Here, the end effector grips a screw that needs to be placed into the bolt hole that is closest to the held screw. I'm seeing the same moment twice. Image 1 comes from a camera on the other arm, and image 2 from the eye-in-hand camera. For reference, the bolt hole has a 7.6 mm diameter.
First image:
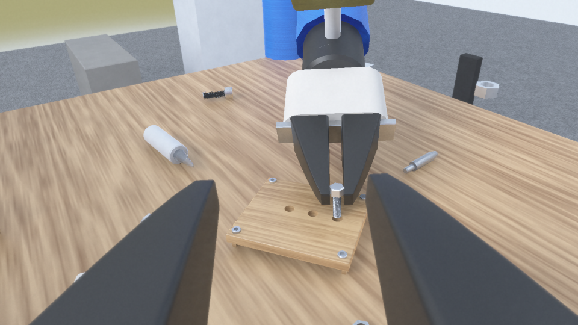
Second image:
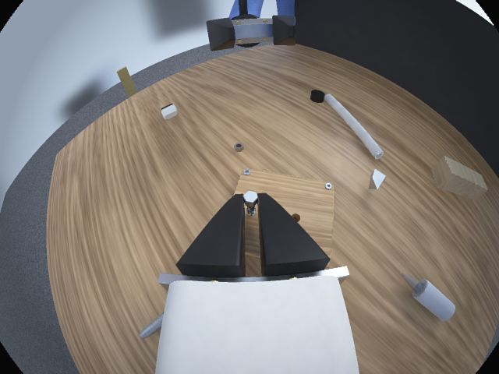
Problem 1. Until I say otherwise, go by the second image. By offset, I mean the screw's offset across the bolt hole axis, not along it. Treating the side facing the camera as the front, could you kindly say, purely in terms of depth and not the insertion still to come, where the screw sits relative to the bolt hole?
In front of it

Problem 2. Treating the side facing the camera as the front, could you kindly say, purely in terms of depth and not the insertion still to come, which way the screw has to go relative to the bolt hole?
Toward the back
